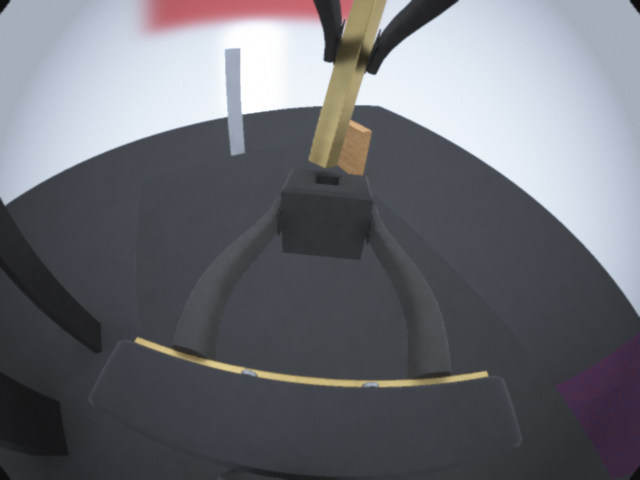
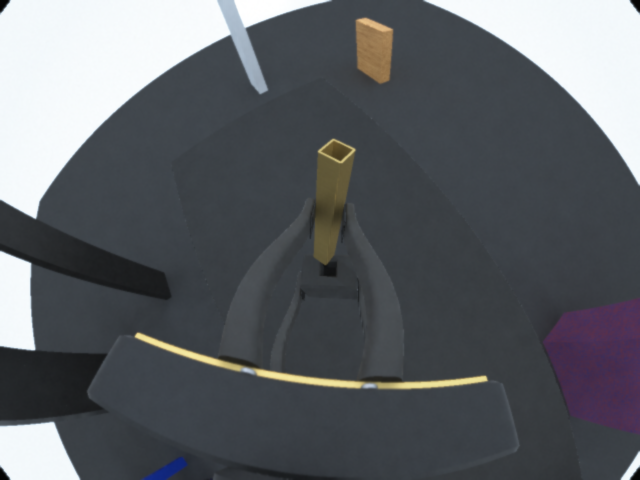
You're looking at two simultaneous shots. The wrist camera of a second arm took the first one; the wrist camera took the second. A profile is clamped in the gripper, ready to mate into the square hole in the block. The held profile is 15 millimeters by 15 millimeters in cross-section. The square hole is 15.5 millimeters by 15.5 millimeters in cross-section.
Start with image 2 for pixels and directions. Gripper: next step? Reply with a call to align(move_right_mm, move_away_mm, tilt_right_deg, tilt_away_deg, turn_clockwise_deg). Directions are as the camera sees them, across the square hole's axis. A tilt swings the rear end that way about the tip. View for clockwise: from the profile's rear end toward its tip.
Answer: align(0.2, -11.4, -11, 0, -31)

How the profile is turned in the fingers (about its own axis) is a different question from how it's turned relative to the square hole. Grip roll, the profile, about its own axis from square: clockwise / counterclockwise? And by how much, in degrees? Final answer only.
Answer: Clockwise, 29°
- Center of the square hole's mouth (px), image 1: [327, 178]
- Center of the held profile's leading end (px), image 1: [322, 163]
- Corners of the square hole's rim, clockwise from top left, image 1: [316, 173], [339, 175], [339, 185], [314, 182]
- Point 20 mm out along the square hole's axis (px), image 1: [330, 150]
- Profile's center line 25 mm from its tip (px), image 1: [332, 128]
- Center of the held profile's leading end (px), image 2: [324, 255]
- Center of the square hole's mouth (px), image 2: [328, 268]
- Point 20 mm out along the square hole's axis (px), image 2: [326, 261]
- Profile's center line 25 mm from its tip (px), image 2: [325, 243]
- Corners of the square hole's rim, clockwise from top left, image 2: [321, 260], [337, 261], [336, 276], [320, 275]
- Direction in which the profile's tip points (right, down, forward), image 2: [-0.04, 0.49, 0.87]
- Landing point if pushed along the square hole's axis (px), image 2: [324, 258]
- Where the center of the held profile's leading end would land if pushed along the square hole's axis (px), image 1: [322, 172]

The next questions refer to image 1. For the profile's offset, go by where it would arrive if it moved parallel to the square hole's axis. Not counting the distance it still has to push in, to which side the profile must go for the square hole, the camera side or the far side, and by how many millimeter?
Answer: To the camera side, 10.5 mm.

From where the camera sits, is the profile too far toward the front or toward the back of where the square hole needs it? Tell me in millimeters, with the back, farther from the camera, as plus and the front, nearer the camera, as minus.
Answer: +10.5 mm
